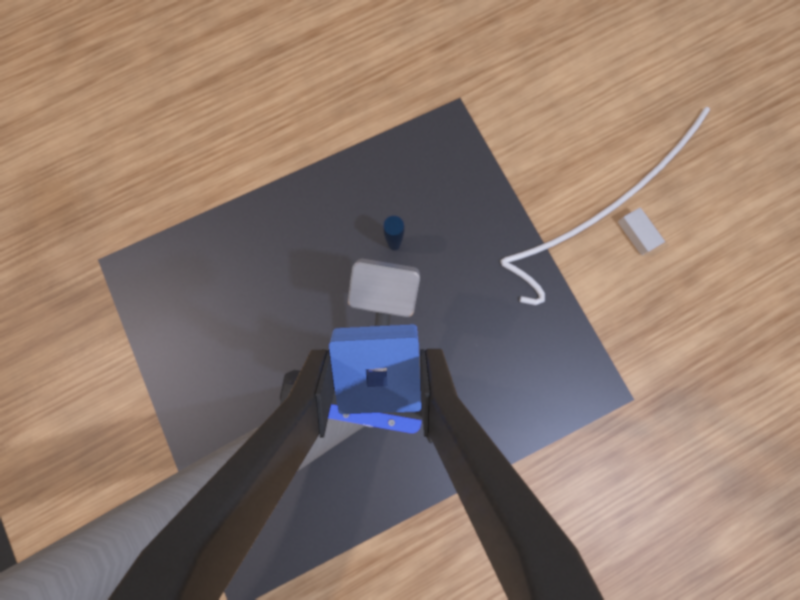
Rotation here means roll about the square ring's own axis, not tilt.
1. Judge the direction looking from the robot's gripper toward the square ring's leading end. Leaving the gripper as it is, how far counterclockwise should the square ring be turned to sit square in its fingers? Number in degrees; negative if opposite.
-3
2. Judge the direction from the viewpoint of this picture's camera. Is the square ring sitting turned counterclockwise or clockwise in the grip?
counterclockwise
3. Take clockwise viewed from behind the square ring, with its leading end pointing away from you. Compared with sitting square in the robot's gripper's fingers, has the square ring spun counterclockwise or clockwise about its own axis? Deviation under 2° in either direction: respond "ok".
counterclockwise
